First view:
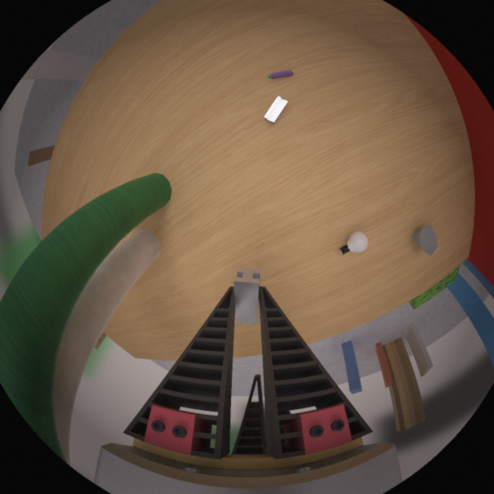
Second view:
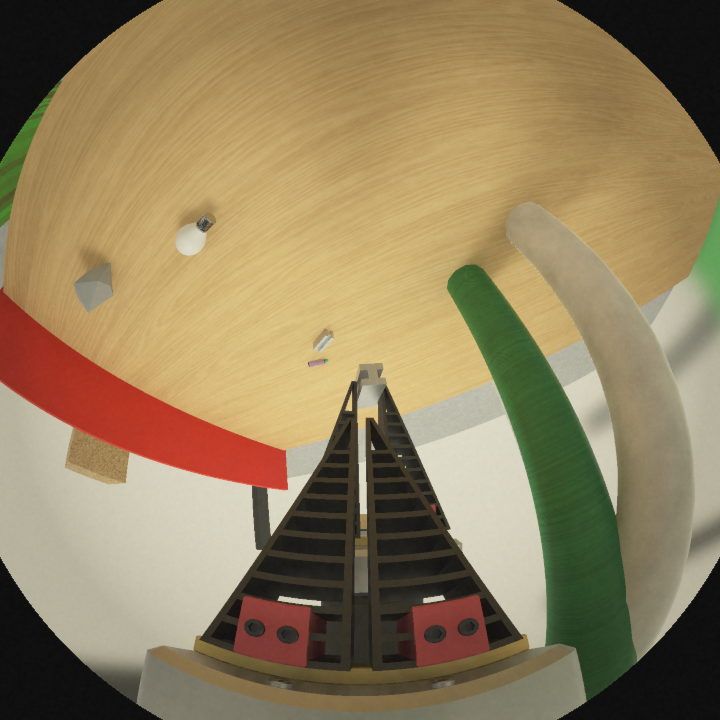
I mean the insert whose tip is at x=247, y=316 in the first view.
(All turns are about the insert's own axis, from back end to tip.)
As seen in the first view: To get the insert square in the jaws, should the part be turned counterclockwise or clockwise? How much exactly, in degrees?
counterclockwise, 8°

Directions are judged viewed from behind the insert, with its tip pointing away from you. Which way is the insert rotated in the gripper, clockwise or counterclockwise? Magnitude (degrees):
clockwise, 8°

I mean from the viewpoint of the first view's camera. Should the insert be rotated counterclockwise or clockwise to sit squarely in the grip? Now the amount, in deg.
counterclockwise, 8°
